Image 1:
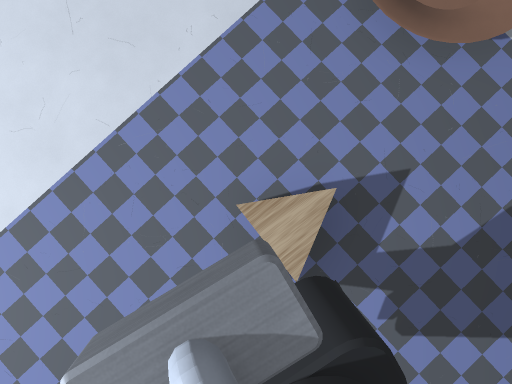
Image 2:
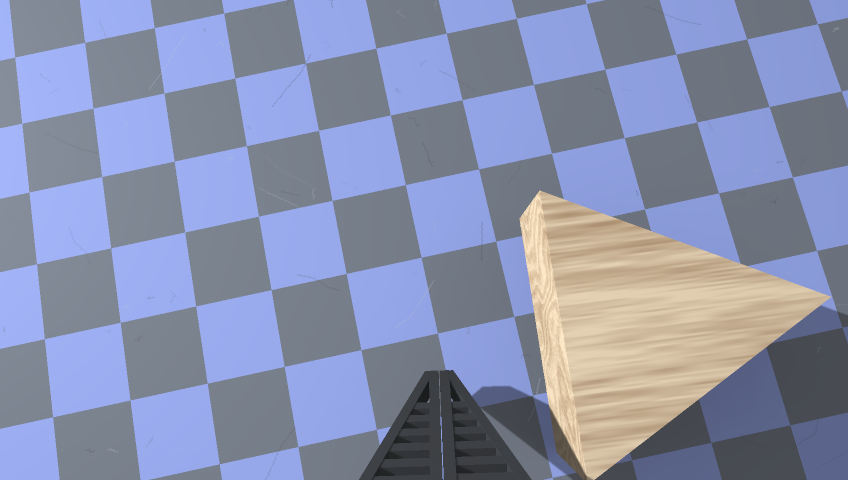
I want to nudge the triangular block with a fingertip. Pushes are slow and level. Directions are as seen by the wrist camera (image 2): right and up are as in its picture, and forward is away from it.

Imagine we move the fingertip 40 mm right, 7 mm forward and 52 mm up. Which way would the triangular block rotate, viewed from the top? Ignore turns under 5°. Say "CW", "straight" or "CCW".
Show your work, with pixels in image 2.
The push goes from [439, 378] to [584, 182].
In image 2, it goes mostly up.
The center of mass is at [627, 321]. Projected to the push's height, it's at [616, 322].
The push's line passes left of the center of mass.
Pushing up, left of the center of mass, turns it clockwise.
Answer: CW
